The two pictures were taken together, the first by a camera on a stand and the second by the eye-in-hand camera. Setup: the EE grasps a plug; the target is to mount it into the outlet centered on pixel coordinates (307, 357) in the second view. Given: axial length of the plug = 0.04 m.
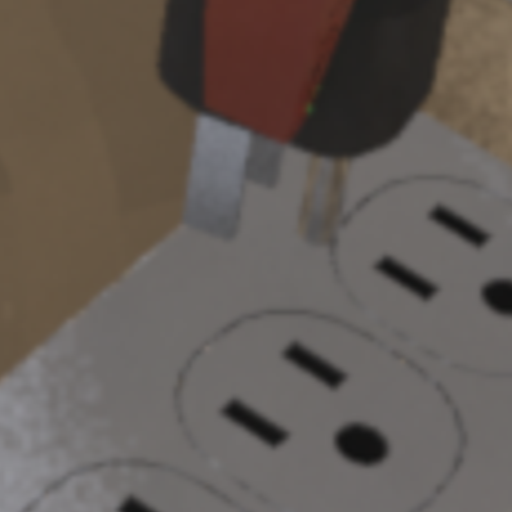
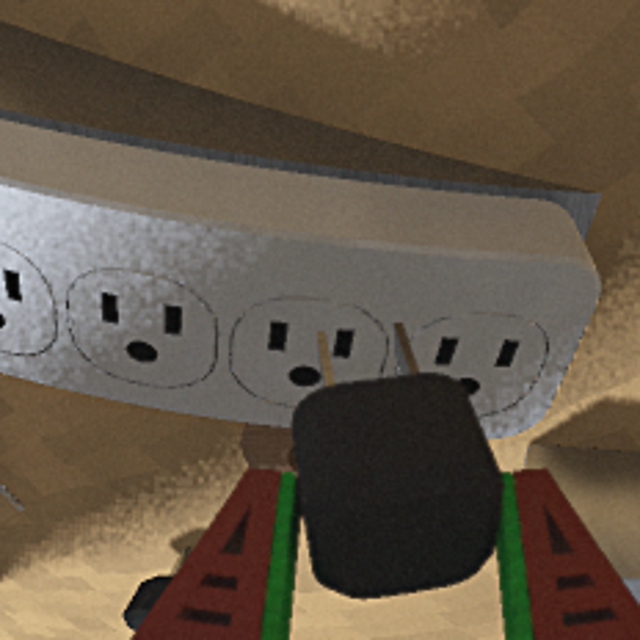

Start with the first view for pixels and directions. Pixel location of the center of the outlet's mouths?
[320, 417]
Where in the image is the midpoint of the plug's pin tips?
[270, 220]
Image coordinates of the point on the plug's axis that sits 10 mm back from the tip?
[283, 149]
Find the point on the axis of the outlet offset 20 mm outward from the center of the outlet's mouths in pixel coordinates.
[356, 297]
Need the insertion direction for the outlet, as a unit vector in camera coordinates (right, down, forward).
[-0.17, 0.73, 0.67]
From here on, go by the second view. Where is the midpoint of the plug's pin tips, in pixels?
[361, 362]
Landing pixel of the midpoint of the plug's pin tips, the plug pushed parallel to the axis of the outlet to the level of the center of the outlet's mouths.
[358, 304]
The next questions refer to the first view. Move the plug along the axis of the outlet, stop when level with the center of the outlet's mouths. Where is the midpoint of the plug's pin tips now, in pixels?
[245, 310]
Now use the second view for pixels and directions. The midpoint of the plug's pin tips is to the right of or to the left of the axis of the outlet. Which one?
right
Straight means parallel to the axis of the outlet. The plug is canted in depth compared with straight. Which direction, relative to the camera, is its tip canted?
Away from the camera
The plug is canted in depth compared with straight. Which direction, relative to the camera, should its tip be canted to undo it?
Toward the camera
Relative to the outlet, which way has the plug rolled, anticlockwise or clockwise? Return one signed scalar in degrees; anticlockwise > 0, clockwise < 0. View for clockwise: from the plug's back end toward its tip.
11
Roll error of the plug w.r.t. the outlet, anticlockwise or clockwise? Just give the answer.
anticlockwise
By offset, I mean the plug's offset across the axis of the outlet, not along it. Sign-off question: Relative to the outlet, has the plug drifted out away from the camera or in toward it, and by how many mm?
In toward the camera, 15.0 mm
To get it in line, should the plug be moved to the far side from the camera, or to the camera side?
To the far side from the camera, 15.0 mm.
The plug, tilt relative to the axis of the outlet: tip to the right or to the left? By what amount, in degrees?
left, 7°
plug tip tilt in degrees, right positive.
-7
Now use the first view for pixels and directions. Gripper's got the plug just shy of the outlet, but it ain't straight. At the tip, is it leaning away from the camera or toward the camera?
Toward
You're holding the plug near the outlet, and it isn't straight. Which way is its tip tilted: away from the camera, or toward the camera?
toward
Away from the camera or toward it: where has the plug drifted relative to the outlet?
Away from it
